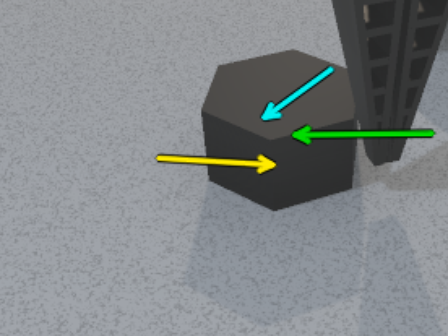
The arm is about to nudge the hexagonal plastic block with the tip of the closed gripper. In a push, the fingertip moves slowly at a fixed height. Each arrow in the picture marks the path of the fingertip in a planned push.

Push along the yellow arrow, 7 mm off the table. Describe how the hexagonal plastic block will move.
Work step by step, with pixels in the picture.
The push goes from [158, 158] to [272, 164].
In the picture, it goes mostly right.
The center of mass is at [284, 126]. Projected to the push's height, it's at [285, 147].
The push's line passes below the center of mass.
Pushing right, below the center of mass, turns it counterclockwise.
Answer: It slides, and turns counterclockwise by about 30° (seen from above).
